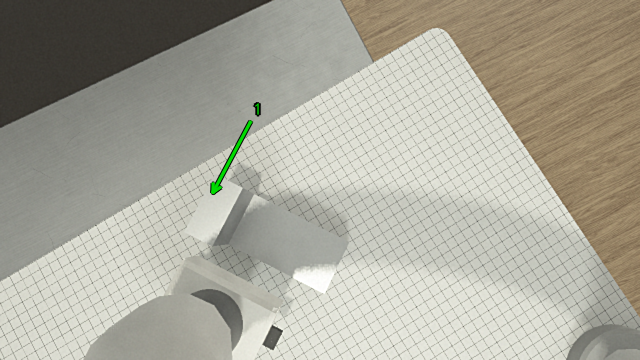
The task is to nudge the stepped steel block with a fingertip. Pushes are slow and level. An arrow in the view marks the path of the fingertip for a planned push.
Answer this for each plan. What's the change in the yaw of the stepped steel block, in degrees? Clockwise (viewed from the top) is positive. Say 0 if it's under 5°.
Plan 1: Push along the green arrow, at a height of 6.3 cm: -14
